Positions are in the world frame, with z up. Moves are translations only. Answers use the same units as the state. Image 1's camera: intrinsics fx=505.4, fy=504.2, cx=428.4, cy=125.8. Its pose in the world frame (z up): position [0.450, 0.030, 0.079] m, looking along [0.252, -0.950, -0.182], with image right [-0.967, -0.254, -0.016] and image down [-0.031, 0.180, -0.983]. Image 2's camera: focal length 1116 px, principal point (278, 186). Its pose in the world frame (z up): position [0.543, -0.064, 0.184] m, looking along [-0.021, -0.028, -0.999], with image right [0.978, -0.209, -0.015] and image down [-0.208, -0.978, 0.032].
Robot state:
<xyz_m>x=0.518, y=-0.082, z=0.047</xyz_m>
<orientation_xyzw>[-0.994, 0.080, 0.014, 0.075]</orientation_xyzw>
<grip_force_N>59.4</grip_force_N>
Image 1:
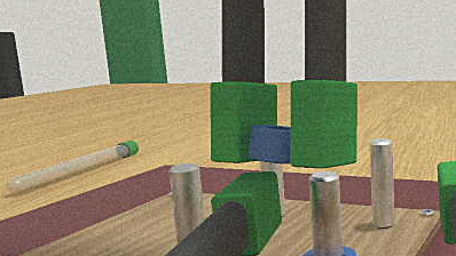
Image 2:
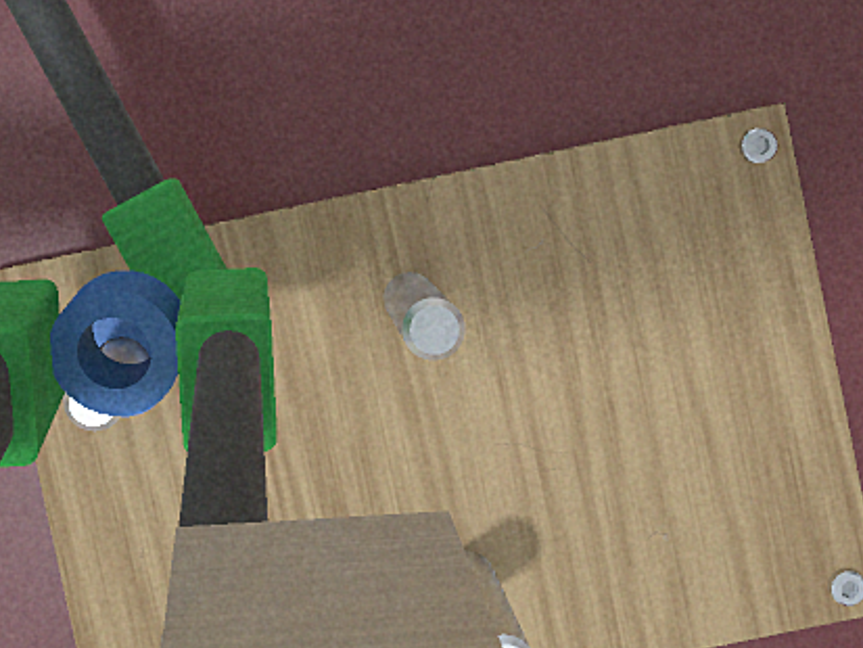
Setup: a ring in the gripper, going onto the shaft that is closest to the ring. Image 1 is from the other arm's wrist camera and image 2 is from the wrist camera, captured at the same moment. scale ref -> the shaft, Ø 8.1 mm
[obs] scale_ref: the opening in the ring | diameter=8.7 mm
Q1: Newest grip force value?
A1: 59.4 N
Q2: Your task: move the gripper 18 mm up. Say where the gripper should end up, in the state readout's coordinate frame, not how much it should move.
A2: x=0.518, y=-0.082, z=0.065
